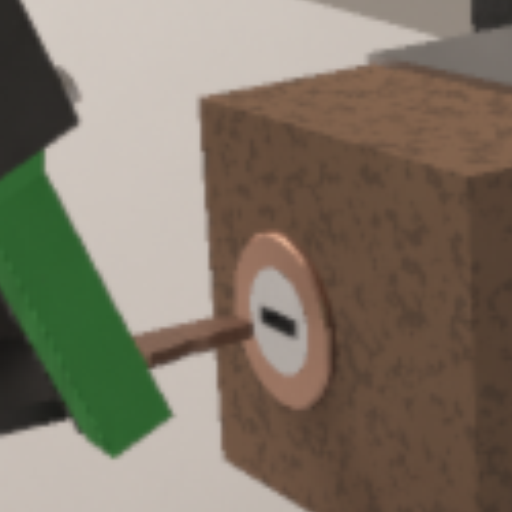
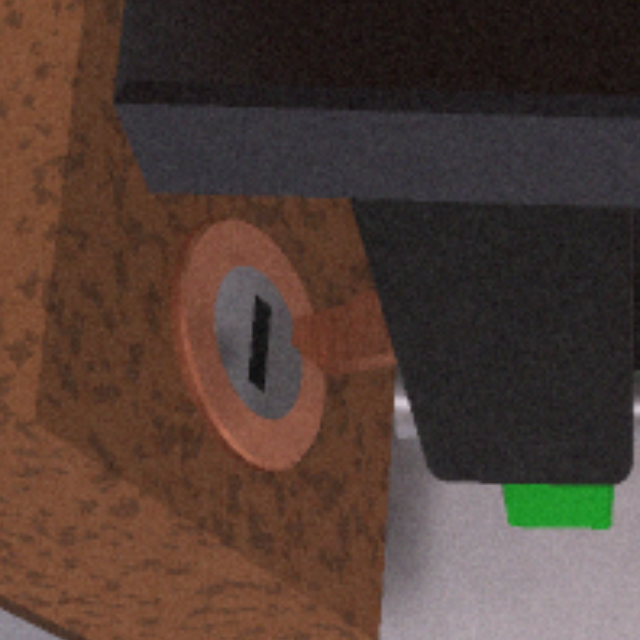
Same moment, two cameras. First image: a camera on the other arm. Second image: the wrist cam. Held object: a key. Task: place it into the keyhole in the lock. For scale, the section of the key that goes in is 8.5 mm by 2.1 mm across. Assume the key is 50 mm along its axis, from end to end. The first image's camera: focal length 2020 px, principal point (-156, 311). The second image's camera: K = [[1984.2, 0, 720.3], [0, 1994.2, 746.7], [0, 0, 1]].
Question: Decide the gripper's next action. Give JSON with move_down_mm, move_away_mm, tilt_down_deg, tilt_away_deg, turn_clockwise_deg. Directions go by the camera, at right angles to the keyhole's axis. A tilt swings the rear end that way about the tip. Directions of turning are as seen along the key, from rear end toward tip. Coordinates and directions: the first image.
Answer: {"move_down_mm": 0.1, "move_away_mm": -0.1, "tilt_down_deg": 0, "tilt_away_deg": 0, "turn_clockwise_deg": 0}
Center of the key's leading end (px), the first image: (248, 327)
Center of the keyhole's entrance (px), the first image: (278, 321)
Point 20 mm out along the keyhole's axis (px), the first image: (142, 353)
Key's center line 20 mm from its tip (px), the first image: (111, 359)
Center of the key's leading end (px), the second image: (298, 336)
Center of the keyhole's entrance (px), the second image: (259, 343)
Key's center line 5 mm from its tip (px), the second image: (344, 327)
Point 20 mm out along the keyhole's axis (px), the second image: (446, 305)
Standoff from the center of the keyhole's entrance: 4 mm
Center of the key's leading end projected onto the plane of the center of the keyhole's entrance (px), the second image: (258, 344)
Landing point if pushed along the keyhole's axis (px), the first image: (277, 321)
